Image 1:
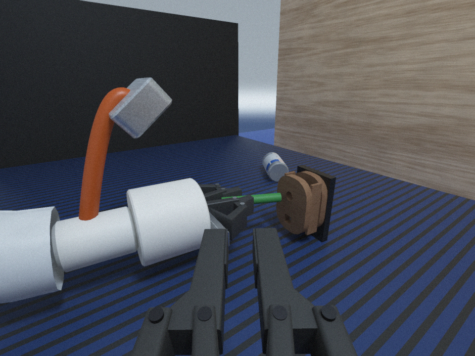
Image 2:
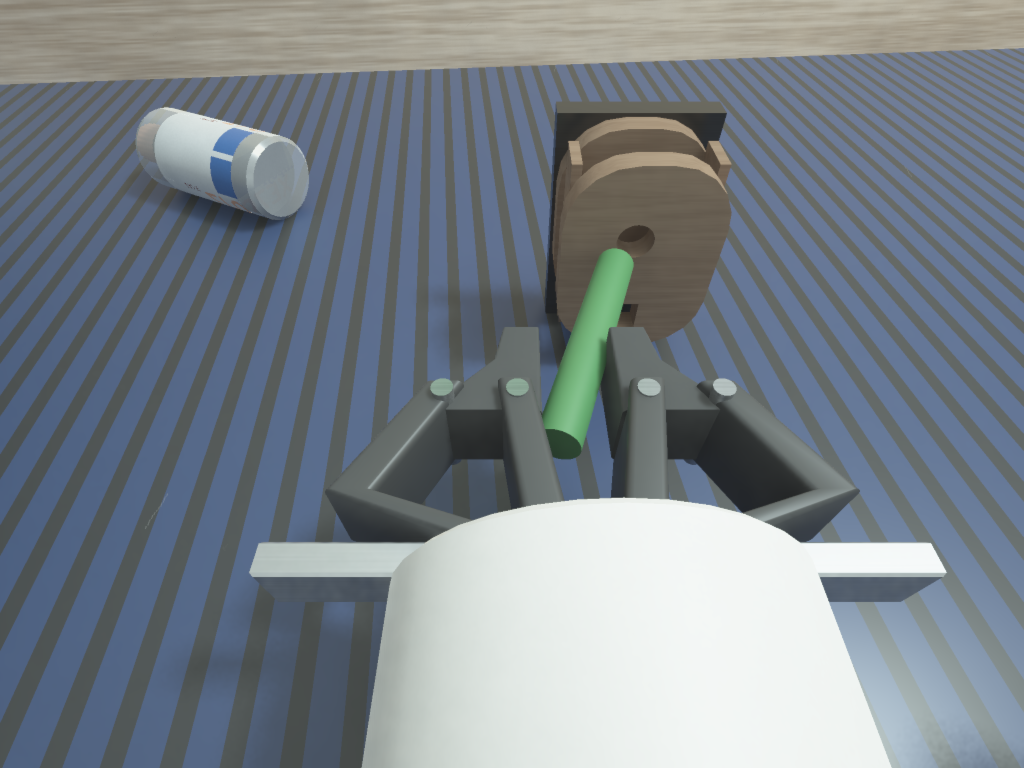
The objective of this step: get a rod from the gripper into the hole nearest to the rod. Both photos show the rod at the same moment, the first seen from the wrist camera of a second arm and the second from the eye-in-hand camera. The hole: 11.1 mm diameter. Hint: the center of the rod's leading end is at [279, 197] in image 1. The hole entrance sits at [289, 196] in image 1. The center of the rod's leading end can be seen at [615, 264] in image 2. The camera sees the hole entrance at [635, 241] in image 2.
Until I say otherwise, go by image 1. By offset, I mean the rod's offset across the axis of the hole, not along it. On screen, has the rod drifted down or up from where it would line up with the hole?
Up

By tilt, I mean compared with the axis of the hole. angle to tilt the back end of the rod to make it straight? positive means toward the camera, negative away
+15.0°

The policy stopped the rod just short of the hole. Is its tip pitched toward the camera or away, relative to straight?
Its tip is pitched toward the camera.

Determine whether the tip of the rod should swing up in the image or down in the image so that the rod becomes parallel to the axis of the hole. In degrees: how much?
9.7° up

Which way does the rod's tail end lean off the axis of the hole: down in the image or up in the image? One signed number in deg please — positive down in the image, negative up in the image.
-9.7

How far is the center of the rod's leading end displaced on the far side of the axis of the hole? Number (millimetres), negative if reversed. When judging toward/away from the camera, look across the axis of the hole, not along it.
6.7

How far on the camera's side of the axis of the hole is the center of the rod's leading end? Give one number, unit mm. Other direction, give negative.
-6.7
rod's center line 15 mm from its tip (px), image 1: [266, 198]
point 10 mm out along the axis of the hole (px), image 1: [282, 198]
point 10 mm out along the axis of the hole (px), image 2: [640, 262]
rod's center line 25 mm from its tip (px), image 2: [597, 320]
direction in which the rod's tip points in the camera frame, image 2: [0.31, -0.72, 0.63]
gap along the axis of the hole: 7.9 mm
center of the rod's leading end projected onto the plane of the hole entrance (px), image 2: [612, 247]
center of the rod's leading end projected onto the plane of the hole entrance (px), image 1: [285, 195]
